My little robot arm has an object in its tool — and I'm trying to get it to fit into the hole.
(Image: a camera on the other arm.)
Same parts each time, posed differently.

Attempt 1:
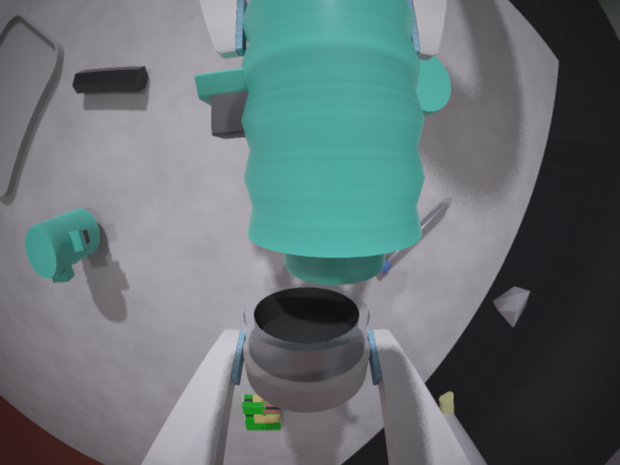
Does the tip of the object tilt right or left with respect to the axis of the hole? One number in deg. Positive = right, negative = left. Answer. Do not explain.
1.3

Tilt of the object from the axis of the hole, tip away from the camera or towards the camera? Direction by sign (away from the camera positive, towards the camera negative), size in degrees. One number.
0.1

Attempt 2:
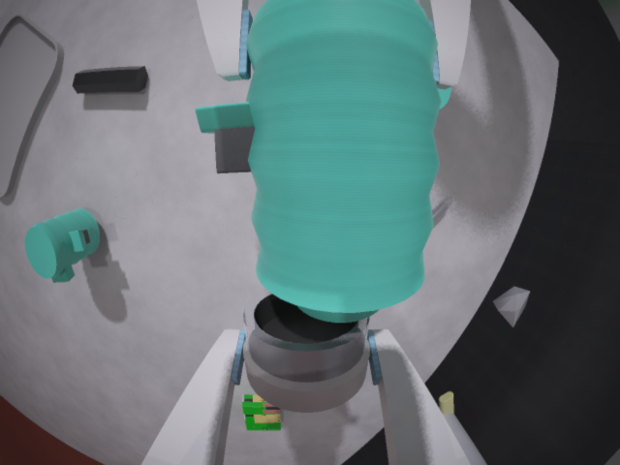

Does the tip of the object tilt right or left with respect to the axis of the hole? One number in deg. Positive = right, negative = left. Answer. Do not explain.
0.1

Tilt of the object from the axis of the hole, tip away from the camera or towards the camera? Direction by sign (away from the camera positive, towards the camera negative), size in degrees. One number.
4.5

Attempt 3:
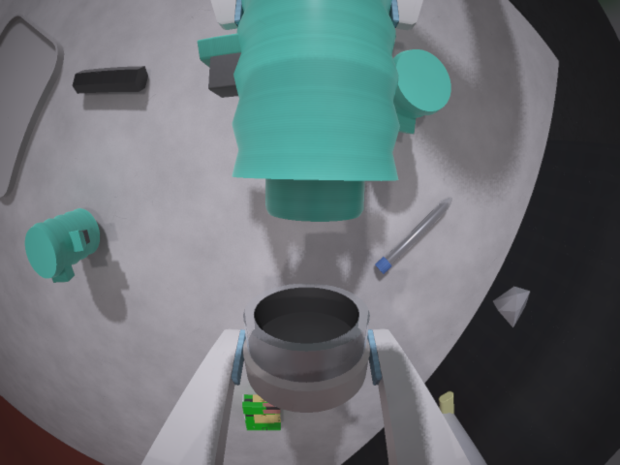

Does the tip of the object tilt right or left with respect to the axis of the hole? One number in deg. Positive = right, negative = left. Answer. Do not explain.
-1.0

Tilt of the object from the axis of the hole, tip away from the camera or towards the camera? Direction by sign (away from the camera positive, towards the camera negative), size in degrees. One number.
-0.2

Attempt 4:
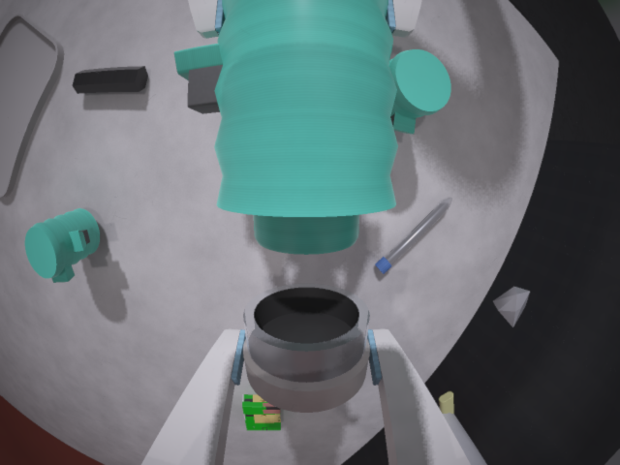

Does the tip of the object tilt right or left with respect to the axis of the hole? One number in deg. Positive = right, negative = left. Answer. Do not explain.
0.0

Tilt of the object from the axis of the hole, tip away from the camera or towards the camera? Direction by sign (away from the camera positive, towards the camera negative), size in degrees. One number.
0.0

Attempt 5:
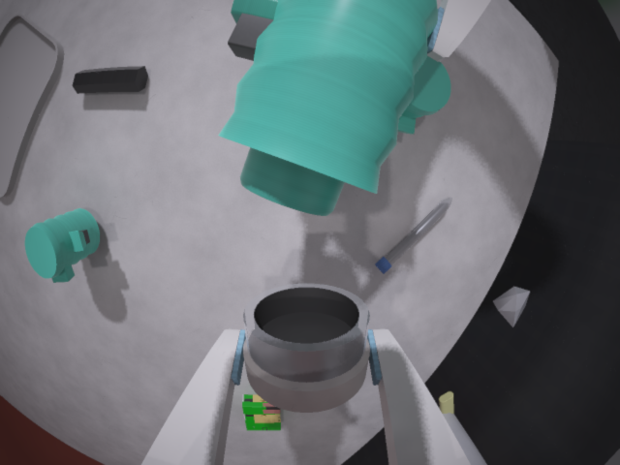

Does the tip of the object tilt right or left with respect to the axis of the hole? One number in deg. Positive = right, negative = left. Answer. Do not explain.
-20.8

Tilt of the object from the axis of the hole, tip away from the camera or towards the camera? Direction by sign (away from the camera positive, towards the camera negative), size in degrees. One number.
1.9

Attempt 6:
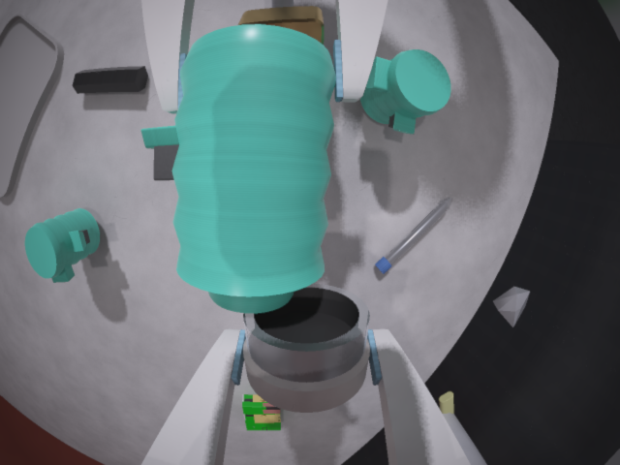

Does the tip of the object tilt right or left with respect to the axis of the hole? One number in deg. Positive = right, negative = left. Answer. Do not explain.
-3.5

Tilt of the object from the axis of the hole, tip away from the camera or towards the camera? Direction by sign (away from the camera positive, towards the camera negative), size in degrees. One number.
-1.3

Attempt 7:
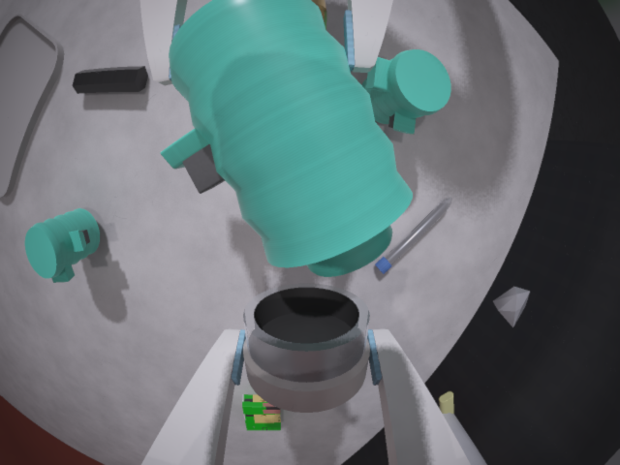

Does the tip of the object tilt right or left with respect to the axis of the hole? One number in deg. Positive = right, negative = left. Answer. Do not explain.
26.0

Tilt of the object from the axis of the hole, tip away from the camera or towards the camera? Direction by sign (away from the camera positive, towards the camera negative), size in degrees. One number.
6.1

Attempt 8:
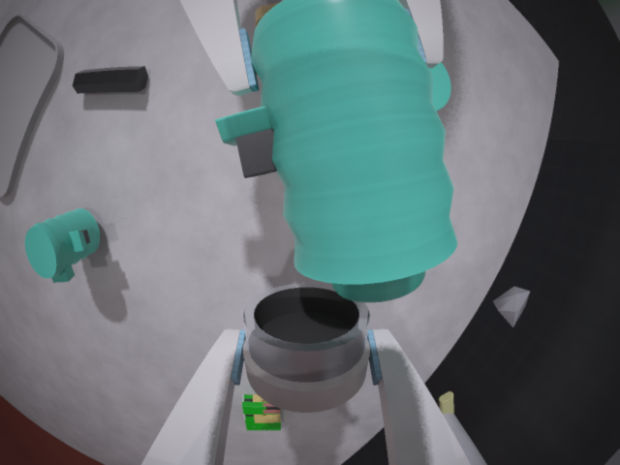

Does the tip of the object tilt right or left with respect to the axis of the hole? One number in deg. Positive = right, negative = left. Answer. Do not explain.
11.3
